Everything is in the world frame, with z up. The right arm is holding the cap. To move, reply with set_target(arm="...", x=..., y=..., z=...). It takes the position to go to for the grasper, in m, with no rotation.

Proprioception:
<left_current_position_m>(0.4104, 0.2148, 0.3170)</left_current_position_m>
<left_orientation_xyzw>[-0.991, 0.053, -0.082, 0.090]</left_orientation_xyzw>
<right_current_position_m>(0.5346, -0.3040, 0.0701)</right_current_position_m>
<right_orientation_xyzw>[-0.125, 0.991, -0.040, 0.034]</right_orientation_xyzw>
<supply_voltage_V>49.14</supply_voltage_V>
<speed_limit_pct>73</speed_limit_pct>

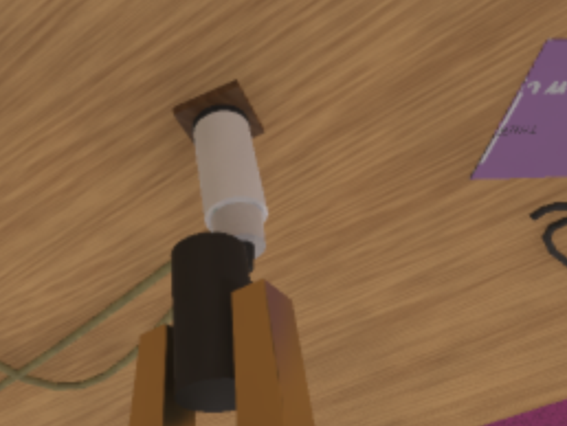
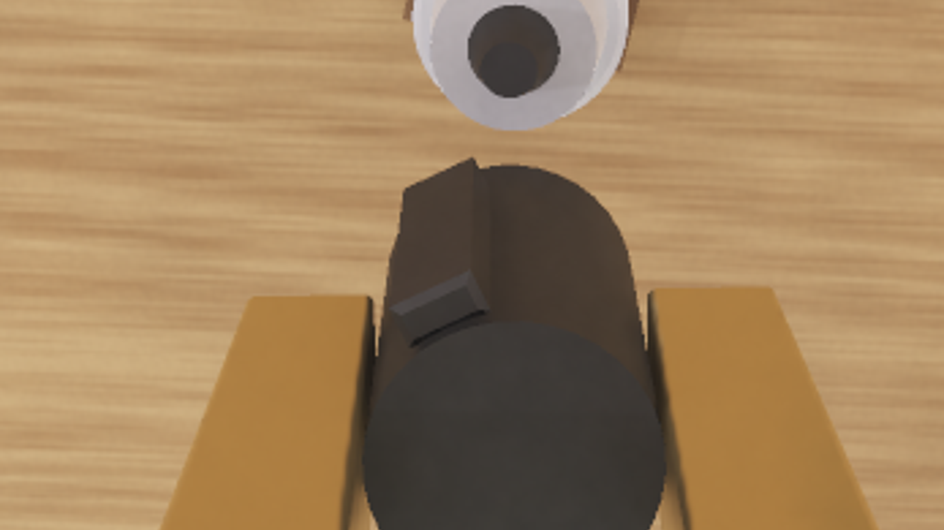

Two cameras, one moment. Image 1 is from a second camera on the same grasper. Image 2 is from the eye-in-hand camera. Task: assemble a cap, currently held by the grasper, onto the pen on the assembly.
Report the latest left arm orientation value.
[-0.991, 0.053, -0.082, 0.090]

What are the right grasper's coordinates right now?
(0.5346, -0.3040, 0.0701)

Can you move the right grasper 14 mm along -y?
set_target(arm="right", x=0.5346, y=-0.3180, z=0.0701)
